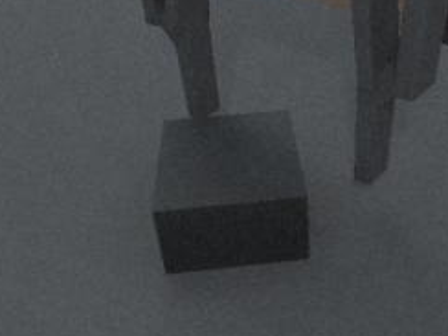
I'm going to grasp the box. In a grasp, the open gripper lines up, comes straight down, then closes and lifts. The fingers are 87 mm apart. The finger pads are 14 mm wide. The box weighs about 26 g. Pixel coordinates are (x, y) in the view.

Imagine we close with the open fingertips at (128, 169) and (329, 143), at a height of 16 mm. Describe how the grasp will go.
It's held firmly, and lifts cleanly.
